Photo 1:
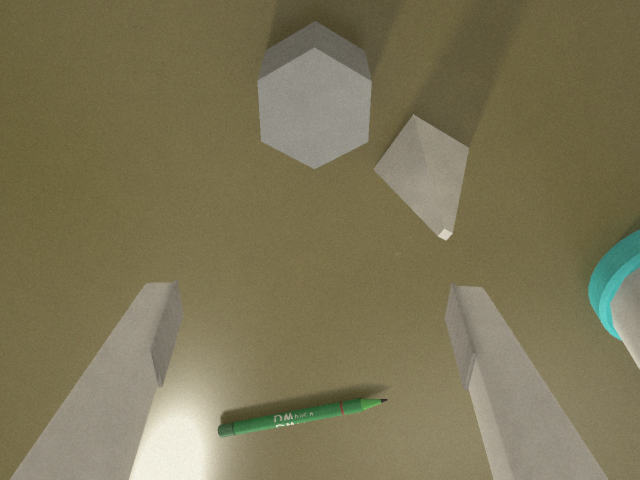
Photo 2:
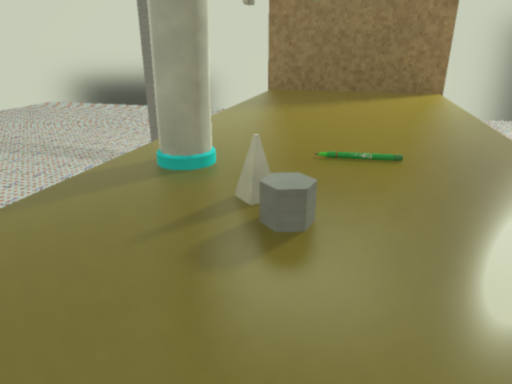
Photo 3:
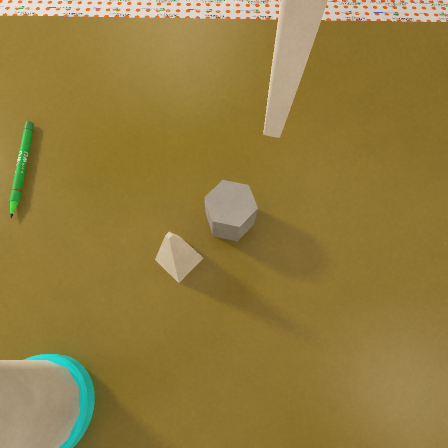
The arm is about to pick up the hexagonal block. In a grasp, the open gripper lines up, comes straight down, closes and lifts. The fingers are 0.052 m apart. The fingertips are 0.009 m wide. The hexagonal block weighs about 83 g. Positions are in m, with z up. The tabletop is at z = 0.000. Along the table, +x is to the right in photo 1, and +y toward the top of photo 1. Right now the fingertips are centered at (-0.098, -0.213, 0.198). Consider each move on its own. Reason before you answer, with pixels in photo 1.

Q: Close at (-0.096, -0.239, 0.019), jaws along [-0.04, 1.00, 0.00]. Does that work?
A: Open fingertips: (319, 39) and (323, 143)
Their height above the table: 0.019 m
Way in: a finger hits the hexagonal block at (327, 54).
Answer: No.

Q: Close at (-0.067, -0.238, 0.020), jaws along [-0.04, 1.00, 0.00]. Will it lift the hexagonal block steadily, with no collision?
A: Open fingertips: (382, 38) and (380, 143)
Their height above the table: 0.020 m
Way in: clear.
Between the pads: nothing. They close 0.002 m to the side of it.
Answer: No.

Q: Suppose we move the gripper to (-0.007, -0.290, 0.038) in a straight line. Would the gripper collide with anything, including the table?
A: Path of the gripper's tip: (314, 298) to (497, 205)
Height above the table: 0.198 m to 0.038 m
After 0.170 m, a finger hits the plastic pyramid at (428, 218).
Answer: Yes.
